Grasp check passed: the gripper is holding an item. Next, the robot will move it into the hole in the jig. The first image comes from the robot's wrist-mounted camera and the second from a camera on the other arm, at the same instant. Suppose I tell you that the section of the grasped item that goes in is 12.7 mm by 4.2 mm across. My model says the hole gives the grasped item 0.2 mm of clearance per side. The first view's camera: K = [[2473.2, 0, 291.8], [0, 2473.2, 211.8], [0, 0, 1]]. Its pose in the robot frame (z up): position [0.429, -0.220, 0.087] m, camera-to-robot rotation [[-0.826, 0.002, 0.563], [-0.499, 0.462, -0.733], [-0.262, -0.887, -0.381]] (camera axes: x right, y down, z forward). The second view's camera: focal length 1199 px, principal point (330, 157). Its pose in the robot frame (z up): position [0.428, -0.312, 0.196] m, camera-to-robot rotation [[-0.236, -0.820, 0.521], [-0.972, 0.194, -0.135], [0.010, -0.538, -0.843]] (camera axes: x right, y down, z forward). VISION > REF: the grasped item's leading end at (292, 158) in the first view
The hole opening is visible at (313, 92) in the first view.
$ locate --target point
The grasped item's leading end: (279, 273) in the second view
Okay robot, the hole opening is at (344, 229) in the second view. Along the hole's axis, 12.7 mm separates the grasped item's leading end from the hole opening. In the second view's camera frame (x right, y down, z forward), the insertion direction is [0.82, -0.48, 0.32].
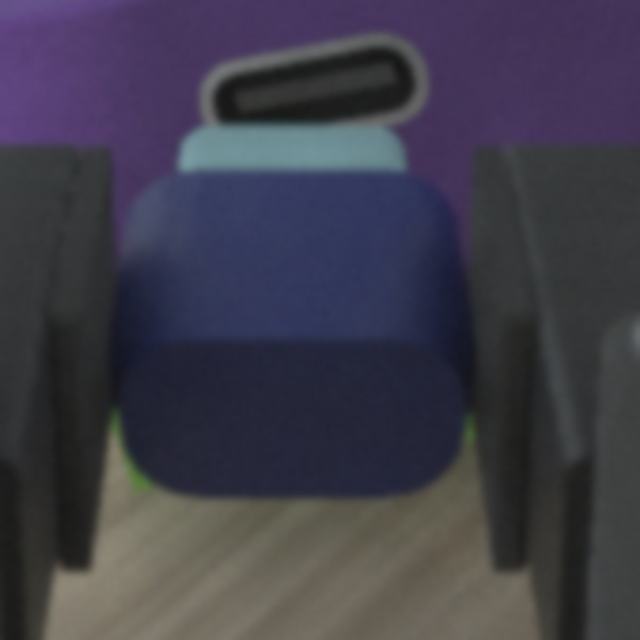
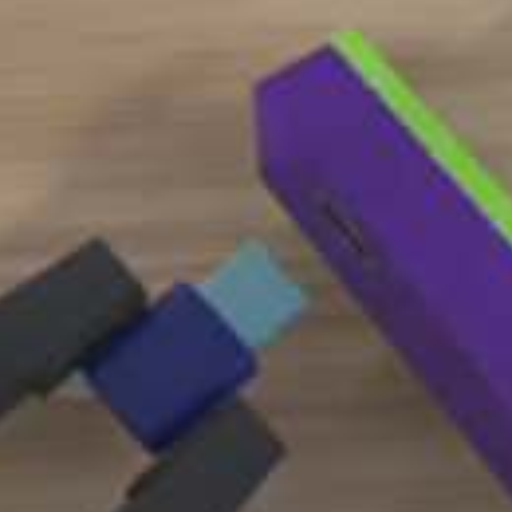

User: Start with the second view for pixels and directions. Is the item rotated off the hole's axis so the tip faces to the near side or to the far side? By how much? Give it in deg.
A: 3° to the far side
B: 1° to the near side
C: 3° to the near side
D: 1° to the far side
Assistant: A
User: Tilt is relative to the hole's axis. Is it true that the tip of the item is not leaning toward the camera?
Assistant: Yes
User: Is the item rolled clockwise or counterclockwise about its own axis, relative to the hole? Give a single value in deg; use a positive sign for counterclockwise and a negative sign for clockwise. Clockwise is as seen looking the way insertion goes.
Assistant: -15
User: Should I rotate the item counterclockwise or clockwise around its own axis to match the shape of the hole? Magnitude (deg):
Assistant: 15° counterclockwise
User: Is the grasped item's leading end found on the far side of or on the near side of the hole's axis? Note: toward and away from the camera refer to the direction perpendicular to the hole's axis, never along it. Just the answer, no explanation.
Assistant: near side
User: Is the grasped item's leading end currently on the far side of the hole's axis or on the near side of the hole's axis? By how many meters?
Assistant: 0.0014 m to the near side
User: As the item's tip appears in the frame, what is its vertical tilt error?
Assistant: Tip tilted up
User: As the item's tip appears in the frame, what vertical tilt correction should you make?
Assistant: Tip tilted down
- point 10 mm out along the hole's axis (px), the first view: (287, 158)
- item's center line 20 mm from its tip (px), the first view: (292, 313)
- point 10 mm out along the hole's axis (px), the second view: (290, 262)
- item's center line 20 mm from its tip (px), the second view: (177, 361)
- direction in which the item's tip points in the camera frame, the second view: [0.71, -0.59, 0.37]
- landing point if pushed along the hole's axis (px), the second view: (348, 230)
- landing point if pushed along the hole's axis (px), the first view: (324, 74)
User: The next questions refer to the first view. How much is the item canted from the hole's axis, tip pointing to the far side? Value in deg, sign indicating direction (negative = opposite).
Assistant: +5
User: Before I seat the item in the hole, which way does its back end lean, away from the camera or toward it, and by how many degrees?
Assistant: Toward the camera, by 5 degrees.
